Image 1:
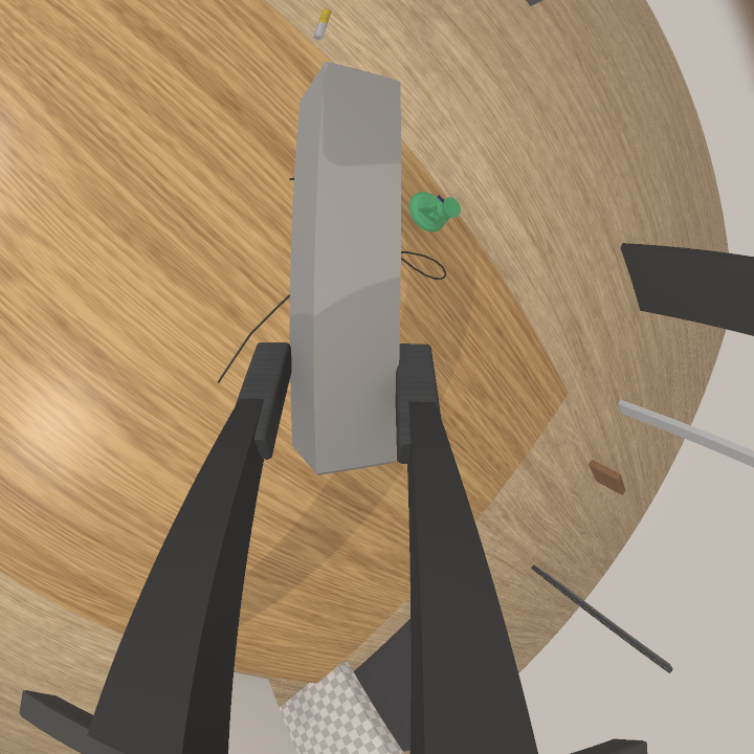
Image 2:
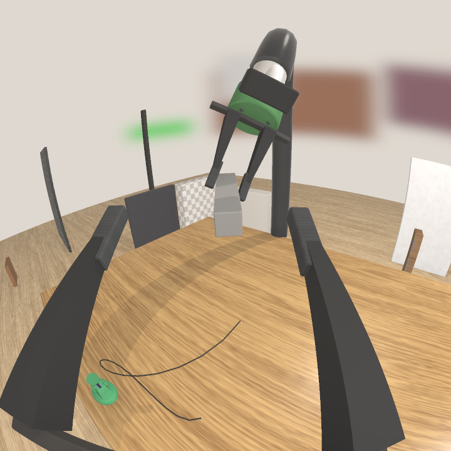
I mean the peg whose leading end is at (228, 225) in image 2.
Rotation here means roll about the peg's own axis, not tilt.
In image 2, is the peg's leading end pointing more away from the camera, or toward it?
Toward

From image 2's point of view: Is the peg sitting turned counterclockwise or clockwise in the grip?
Counterclockwise

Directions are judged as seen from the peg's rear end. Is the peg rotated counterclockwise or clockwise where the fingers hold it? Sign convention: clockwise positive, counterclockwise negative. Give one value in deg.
27

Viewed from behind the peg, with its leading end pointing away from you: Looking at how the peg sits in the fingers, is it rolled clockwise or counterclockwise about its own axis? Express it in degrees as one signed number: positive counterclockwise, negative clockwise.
-27

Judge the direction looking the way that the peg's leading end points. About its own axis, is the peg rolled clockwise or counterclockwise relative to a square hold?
Clockwise
